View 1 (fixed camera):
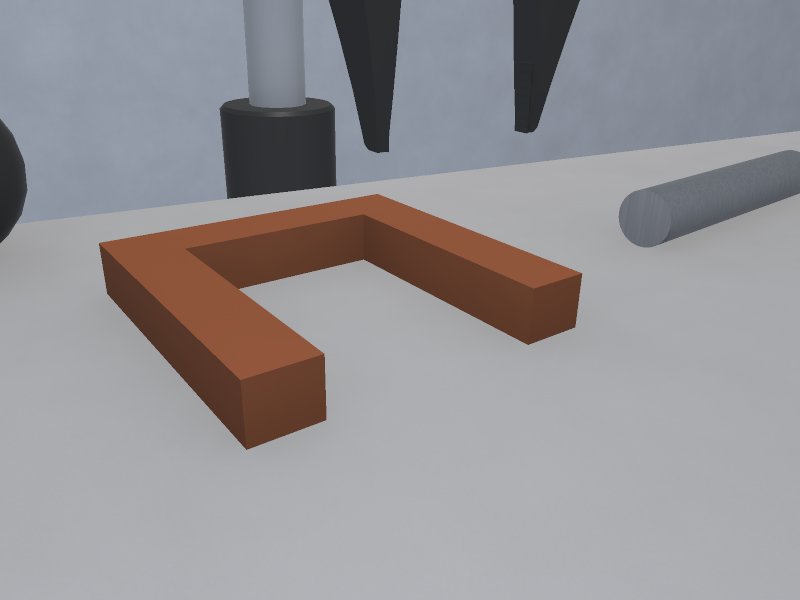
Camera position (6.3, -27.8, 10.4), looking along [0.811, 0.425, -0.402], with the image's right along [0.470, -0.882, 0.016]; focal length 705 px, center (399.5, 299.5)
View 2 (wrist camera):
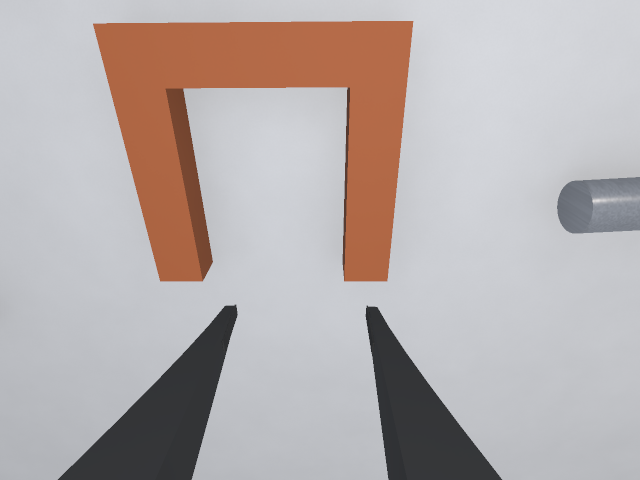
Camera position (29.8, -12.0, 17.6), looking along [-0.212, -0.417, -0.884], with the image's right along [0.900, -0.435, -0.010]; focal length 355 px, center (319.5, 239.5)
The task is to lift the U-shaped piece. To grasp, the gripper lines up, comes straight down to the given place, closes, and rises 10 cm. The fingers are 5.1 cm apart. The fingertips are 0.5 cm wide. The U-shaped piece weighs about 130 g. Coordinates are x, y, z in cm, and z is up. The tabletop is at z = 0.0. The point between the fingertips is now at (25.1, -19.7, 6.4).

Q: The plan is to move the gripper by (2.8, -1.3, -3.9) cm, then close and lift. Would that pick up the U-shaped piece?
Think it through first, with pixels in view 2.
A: Open fingertips: (316, 258) and (421, 259)
Their height above the table: 2.6 cm
Way in: clear.
Between the pads: nothing. They close 0.6 cm short of it.
Answer: No.

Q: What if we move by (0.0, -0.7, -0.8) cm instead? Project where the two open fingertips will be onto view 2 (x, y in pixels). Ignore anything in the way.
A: (250, 310) and (370, 311)

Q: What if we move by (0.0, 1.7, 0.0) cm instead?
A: (212, 276) and (348, 277)

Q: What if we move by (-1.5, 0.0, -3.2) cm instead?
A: (225, 277) and (330, 278)

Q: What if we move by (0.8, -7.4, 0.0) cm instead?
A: (333, 414) and (439, 415)

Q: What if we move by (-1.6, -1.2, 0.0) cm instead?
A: (221, 343) and (342, 344)

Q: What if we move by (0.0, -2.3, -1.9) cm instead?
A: (271, 319) and (380, 320)
